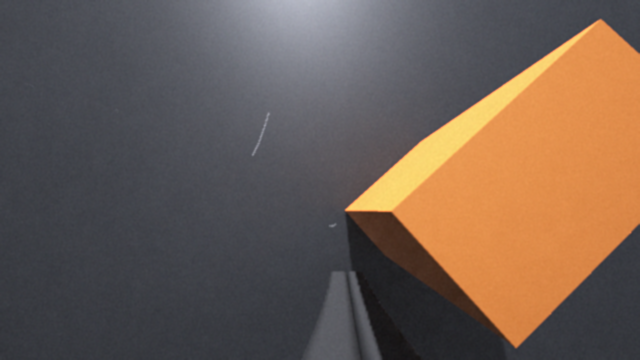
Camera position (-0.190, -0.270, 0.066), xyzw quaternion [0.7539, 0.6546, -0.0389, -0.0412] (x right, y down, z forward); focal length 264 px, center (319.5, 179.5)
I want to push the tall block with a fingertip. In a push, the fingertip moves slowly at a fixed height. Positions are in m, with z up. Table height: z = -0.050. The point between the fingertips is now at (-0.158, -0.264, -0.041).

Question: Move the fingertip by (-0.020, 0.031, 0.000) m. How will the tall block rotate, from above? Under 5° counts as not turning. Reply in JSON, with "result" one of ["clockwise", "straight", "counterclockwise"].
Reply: {"result": "counterclockwise"}

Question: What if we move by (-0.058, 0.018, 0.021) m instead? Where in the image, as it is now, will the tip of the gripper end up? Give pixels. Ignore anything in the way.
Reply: (377, 120)
